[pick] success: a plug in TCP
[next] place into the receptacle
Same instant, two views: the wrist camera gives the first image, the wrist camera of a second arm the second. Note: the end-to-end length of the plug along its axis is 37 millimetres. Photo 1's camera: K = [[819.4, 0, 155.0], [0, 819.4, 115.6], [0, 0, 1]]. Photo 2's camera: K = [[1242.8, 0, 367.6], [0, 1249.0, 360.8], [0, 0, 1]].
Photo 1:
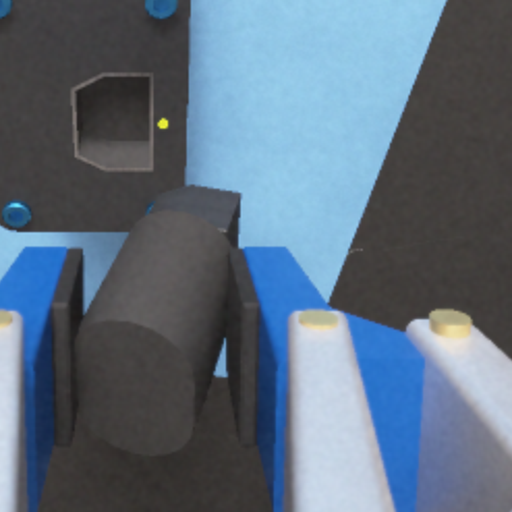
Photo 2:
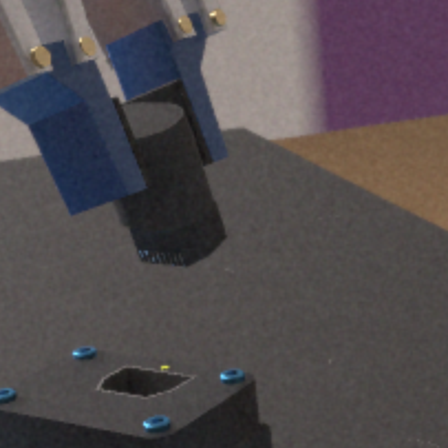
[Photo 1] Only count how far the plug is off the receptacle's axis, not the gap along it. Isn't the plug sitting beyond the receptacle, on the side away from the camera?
Yes

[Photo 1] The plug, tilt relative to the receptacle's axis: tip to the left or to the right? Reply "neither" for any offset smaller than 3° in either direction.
right

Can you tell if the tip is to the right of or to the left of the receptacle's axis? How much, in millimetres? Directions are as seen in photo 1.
16.4 mm right

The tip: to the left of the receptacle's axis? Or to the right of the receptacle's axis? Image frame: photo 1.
right

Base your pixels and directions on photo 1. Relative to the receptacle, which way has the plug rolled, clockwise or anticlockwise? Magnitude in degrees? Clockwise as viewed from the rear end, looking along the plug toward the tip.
0°

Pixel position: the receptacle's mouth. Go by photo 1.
(113, 123)

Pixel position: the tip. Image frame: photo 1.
(198, 235)

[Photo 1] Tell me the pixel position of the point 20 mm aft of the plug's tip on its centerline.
(166, 309)

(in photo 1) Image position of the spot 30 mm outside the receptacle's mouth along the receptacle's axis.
(105, 207)

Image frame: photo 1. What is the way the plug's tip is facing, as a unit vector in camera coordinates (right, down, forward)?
[0.29, -0.46, 0.84]

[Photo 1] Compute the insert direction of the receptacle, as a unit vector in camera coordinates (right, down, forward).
[0.00, -0.48, 0.88]

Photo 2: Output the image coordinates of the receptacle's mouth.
(140, 382)

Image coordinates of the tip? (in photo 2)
(179, 249)

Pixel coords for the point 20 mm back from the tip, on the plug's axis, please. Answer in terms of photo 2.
(156, 182)

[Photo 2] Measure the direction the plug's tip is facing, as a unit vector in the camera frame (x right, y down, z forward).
[0.20, 0.79, 0.58]

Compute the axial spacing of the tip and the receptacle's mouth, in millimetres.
31.5

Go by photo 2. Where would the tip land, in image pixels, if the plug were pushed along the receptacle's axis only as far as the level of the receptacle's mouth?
(193, 362)

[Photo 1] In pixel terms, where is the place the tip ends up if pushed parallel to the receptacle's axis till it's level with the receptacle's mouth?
(191, 144)
